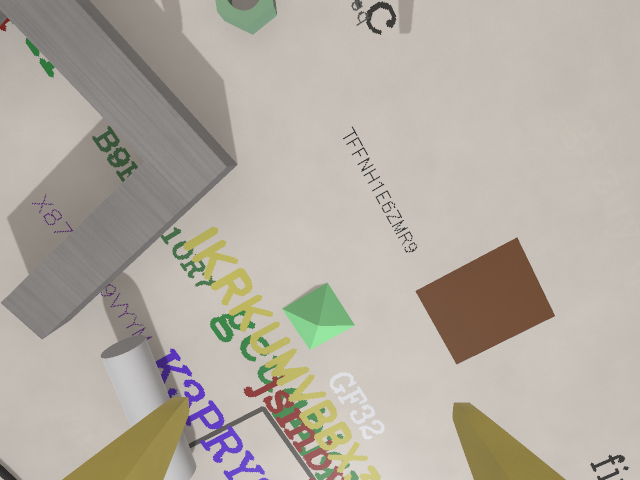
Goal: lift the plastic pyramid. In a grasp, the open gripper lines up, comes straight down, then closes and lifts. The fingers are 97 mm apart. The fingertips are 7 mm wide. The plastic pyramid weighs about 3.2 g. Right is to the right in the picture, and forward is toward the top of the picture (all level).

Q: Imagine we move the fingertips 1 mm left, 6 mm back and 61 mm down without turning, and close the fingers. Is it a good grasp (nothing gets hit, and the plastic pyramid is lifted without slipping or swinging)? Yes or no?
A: No

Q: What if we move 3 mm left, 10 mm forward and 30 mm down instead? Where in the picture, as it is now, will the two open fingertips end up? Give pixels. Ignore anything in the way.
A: (202, 340) and (424, 344)
